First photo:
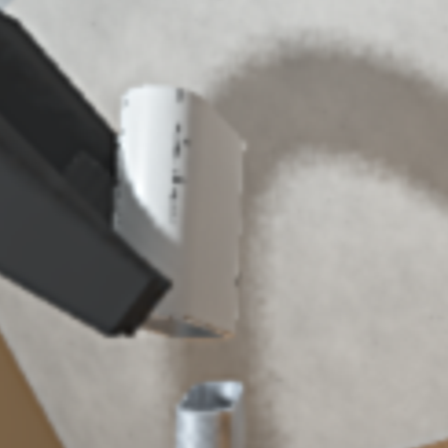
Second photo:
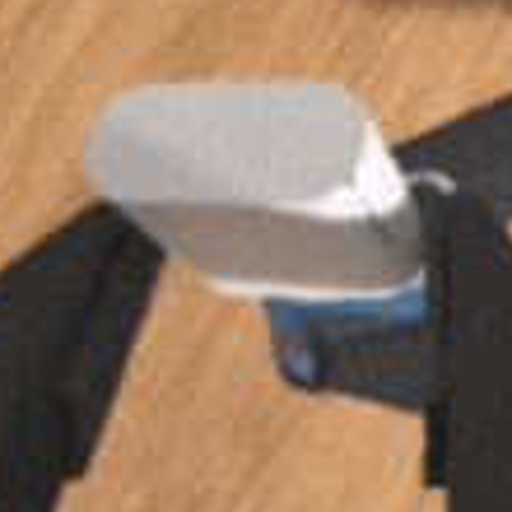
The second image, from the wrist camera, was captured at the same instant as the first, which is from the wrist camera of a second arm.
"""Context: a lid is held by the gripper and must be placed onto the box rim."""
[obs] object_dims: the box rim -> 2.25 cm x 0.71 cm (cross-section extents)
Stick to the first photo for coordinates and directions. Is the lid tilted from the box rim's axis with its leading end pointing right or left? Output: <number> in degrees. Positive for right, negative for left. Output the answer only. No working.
-3
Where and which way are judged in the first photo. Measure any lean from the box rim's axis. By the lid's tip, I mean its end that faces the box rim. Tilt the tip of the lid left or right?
Right
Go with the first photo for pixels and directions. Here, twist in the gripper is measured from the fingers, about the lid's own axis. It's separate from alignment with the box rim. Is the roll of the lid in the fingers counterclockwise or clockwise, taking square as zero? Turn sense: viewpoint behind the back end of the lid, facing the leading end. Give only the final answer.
clockwise
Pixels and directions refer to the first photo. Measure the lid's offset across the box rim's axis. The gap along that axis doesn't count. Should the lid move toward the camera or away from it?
toward
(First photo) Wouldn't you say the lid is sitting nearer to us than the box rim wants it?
No
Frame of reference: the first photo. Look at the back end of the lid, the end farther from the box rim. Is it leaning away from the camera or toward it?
Away
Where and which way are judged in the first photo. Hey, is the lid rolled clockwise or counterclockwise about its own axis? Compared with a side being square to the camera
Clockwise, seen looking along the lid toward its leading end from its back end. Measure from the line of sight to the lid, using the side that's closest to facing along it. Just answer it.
clockwise
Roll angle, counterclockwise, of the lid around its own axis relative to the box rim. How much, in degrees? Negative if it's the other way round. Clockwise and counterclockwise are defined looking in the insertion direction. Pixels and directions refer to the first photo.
-14
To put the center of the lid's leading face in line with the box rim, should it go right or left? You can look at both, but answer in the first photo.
right
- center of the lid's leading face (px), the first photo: [175, 328]
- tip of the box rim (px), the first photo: [211, 395]
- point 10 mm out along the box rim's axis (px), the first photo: [211, 319]
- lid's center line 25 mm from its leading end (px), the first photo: [185, 155]
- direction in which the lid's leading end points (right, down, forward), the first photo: [-0.03, 0.98, -0.19]
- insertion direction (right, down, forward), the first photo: [0.00, 1.00, 0.03]
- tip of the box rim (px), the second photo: [366, 210]
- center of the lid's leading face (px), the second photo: [309, 244]
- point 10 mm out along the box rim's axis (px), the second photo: [366, 179]
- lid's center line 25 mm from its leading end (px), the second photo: [240, 160]
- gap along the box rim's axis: 8.1 mm
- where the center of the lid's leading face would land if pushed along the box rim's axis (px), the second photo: [311, 267]
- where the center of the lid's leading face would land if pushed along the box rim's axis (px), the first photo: [175, 386]
